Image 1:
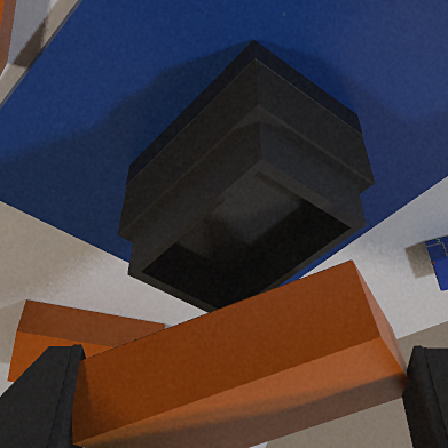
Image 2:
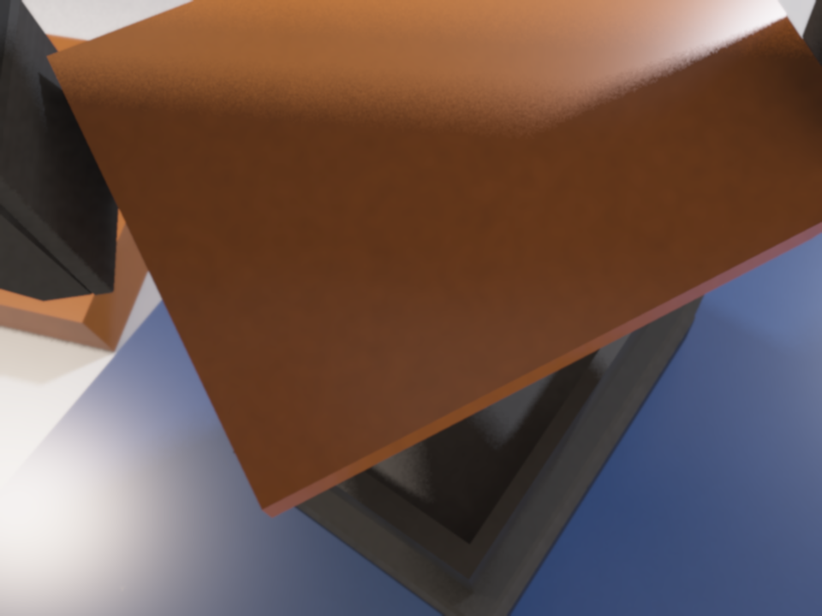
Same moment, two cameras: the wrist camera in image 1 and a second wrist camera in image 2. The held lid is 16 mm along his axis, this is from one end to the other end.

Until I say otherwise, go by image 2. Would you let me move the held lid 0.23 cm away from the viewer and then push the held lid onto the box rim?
No. That move goes the wrong way. Tilt the held lid's rear end 11° to the left and 9° away from the viewer, pivoting on its leading end. Twist it 27° anticlockwise, as seen from its rear end. Shift the held lid 0.23 cm toward the viewer. Then guide it straight on.
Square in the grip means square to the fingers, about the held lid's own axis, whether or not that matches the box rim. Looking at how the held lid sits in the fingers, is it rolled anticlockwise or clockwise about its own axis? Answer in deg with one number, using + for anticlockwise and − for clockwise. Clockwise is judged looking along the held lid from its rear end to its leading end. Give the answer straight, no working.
21
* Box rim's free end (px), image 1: [242, 250]
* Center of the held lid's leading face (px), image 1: [243, 343]
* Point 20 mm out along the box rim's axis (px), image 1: [244, 317]
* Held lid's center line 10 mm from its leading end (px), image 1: [253, 388]
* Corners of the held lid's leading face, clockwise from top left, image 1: [71, 362], [352, 258], [391, 326], [163, 406]
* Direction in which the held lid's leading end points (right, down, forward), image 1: [-0.19, -0.72, 0.67]
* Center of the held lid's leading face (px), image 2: [459, 190]
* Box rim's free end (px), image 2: [475, 317]
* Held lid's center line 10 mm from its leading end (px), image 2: [475, 148]
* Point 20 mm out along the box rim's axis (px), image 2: [467, 246]
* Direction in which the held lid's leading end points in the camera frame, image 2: [-0.10, 0.26, 0.96]
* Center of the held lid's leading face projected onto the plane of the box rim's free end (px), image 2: [471, 301]
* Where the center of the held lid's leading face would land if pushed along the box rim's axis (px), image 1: [241, 244]
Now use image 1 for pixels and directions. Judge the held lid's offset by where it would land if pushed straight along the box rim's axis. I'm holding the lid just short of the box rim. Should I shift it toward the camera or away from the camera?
I should shift it away from the camera.
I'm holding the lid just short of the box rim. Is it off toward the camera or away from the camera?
It's off toward the camera.
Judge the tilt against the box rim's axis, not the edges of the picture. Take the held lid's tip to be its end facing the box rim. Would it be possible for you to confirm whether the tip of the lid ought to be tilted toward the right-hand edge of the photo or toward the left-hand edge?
It ought to be tilted toward the right-hand edge.
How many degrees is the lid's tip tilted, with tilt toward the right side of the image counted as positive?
-11°
